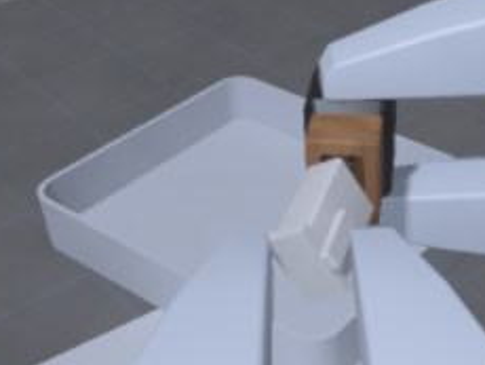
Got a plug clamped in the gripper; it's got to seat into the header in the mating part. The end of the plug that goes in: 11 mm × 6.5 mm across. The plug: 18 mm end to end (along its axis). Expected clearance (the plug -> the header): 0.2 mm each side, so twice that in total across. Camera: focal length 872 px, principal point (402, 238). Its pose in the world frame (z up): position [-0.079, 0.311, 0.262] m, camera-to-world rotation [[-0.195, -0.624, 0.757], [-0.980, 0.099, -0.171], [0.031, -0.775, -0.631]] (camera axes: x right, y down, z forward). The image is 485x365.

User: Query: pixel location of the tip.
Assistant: (341, 188)

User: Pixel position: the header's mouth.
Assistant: (342, 185)

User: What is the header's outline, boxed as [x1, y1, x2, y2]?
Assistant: [319, 154, 364, 215]

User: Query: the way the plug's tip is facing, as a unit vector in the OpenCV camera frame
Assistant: [0.23, -0.67, 0.71]

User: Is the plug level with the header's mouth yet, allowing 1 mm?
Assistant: yes

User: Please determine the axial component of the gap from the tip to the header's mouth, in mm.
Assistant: 1

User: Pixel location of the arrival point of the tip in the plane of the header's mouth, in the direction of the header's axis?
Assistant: (342, 185)

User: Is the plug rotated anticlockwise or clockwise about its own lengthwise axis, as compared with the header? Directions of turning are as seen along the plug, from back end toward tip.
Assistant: anticlockwise

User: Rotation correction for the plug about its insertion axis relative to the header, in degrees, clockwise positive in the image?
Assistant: +29.3

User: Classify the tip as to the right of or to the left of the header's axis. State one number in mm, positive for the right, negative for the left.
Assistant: 0

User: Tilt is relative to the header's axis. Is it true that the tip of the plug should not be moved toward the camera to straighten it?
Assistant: Yes

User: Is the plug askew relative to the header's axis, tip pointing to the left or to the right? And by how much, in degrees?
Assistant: 9.4 degrees right

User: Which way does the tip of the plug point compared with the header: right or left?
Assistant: Right

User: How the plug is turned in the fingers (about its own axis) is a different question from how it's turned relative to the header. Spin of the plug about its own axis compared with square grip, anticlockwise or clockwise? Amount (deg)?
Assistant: 31.1 degrees anticlockwise

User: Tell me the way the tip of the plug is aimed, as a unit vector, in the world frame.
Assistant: [0.91, -0.41, 0.07]

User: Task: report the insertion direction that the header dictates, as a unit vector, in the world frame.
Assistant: [0.97, -0.24, -0.02]
